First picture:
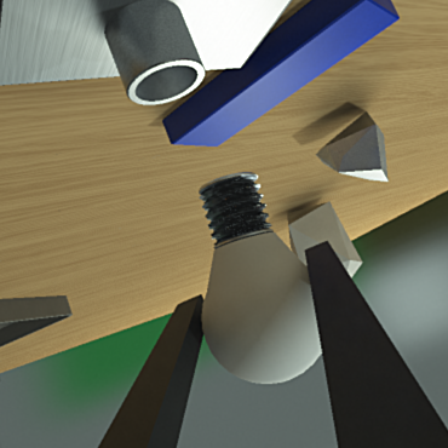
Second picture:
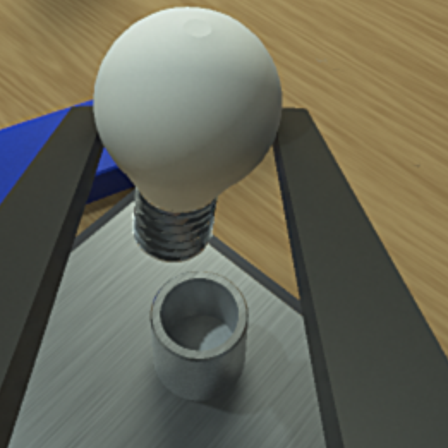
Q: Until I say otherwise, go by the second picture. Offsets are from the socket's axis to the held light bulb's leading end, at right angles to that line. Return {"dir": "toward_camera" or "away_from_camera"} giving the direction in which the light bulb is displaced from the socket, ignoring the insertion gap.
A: {"dir": "toward_camera"}

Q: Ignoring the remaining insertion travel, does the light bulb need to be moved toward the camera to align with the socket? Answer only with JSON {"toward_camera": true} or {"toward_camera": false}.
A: {"toward_camera": false}

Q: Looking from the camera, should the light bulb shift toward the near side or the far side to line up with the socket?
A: Far side

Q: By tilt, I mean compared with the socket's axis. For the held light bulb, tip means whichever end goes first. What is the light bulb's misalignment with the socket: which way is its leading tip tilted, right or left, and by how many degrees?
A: Left, 5.9 degrees

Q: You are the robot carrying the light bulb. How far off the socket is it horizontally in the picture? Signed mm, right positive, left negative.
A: -4.7 mm

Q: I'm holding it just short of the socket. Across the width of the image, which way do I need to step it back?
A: To the right.

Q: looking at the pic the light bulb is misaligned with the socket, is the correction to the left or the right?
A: to the right
